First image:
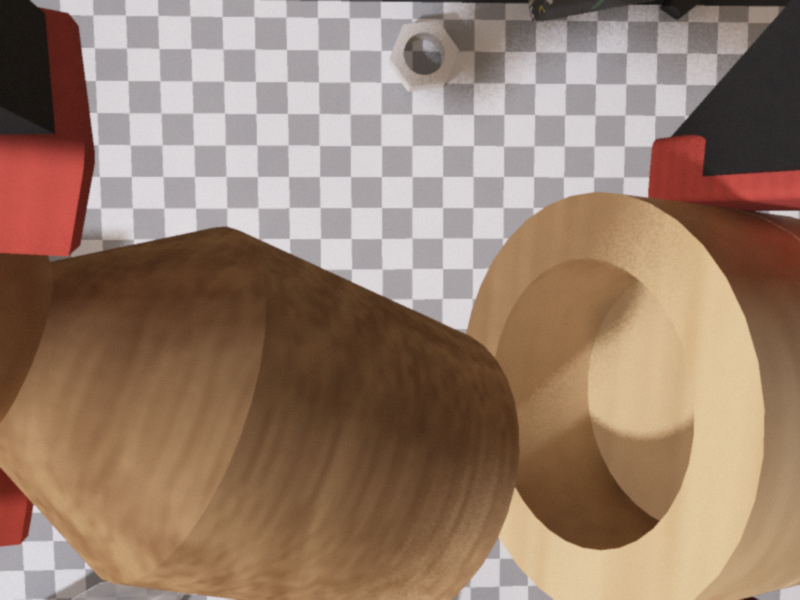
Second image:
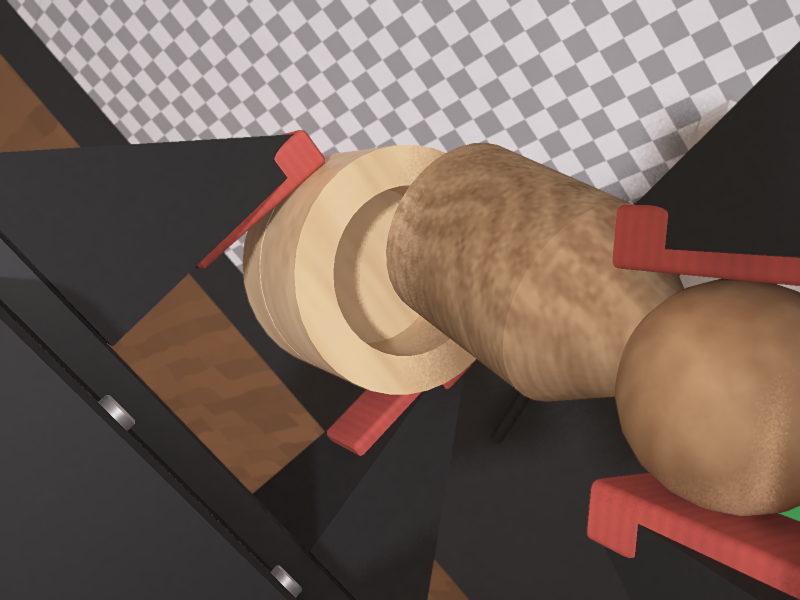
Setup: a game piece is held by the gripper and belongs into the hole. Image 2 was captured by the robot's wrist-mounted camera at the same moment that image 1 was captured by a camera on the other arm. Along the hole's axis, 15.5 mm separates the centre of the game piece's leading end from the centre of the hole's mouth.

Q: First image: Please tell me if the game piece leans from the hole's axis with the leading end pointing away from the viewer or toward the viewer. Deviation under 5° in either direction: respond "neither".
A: Away
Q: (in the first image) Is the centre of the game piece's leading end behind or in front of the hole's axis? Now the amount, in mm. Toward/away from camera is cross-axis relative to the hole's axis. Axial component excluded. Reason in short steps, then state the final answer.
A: The first image: leading end at [410, 466], hole at [577, 401]
The second image: leading end at [461, 231], hole at [411, 271]
Let g be the gap along the axis, d the offset away from the first image's camera, and s the offset downward in the first image
s ≈ 4.8 mm
In the first image it looks 14.6 mm out along the axis: 0.74 g + 0.67 d - 0.03 s = 14.6
In the second image it looks -6.4 mm across the axis (down is positive): -0.9 d - 0.44 s = -6.4
Solving: g = 15.6 mm, d = 4.8 mm
Answer: 4.8 mm behind
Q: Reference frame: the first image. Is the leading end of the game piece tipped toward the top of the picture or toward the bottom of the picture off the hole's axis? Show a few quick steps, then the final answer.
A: Leading end at [410, 466]
30 mm back along its center line: [75, 368]
If it were straight, that would be at [32, 499]
The difference has a component of 126.0 px toward the top of the picture
At about 15.25 px/mm, that's 126.0 / 15.25 = 8.3 mm
Its back end leans asin(8.3 / 30) = 16° that way, so its leading end points toward the bottom of the picture
Answer: Down
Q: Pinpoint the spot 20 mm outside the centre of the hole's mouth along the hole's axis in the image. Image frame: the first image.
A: [388, 409]
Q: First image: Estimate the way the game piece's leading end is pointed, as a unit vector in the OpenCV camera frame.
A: [0.73, 0.34, 0.59]
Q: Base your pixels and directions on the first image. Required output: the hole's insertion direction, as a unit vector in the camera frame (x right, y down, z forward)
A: [0.87, 0.03, 0.49]
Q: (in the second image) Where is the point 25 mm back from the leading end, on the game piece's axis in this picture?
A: [594, 310]
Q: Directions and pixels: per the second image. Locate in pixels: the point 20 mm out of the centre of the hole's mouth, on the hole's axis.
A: [486, 282]
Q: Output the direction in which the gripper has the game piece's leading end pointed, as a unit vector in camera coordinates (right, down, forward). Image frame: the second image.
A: [-0.55, -0.42, 0.72]
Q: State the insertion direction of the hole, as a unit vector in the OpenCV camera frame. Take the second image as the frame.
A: [-0.49, -0.11, 0.87]
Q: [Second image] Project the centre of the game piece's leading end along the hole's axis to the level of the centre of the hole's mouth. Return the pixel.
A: [405, 228]
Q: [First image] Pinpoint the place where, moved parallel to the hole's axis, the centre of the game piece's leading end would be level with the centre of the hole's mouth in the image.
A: [548, 454]
